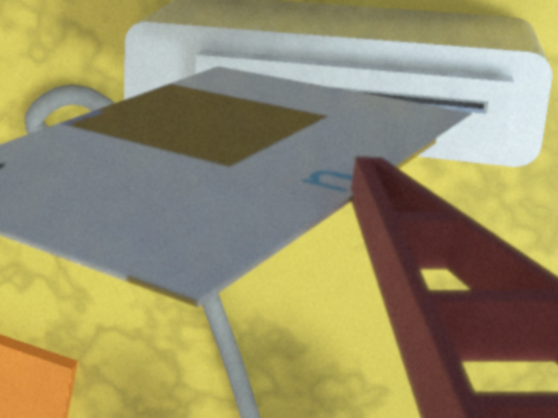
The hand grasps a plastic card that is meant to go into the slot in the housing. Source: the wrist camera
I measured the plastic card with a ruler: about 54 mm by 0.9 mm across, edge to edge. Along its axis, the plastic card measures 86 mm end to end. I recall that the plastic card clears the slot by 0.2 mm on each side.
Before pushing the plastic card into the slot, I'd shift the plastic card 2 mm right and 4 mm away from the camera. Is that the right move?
No. Tilt the plastic card's tail end 20 deg right and 7 deg toward the camera, pivoting on its tip. Then make that move, and slide it straight in.

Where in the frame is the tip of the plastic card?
[335, 89]

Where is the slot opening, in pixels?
[346, 94]

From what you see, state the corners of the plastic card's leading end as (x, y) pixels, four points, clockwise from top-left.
[223, 66], [465, 111], [465, 116], [223, 71]

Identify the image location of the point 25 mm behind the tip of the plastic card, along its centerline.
[268, 121]

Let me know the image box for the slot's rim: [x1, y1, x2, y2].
[222, 79, 478, 109]

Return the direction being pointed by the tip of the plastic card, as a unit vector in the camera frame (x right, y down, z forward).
[0.60, -0.25, 0.76]

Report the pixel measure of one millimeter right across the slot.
4.9

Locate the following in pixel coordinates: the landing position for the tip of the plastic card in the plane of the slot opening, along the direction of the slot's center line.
[342, 73]

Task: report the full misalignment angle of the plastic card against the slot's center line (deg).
21
